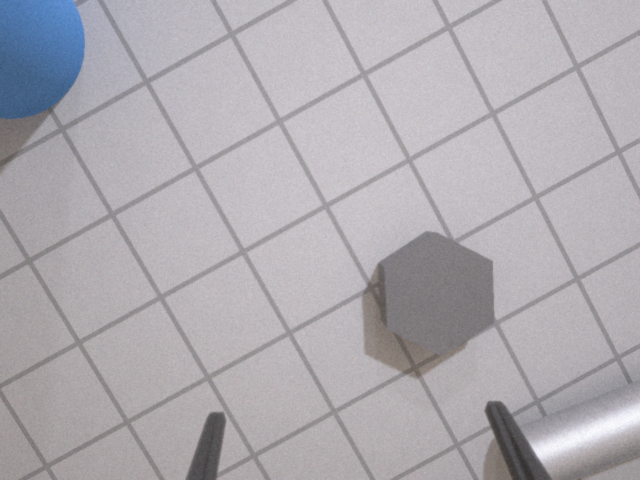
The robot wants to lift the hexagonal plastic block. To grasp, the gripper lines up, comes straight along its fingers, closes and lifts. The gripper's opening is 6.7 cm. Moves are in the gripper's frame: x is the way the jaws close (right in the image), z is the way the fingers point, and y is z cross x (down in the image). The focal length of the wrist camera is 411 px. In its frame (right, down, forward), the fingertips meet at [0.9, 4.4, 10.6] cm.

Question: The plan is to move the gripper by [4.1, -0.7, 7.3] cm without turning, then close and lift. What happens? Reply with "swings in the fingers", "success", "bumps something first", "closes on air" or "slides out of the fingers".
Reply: closes on air

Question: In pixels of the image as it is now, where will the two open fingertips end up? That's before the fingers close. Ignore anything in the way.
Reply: [356, 234] and [523, 229]

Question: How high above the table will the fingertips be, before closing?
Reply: 2.5 cm

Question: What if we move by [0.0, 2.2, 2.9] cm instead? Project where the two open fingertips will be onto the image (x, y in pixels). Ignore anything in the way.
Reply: [248, 377] and [441, 370]

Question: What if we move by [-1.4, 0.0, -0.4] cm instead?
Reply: [164, 434] and [435, 423]

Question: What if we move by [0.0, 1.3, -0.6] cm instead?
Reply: [229, 465] and [482, 455]

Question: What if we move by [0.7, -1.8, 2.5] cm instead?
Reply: [255, 296] and [490, 288]
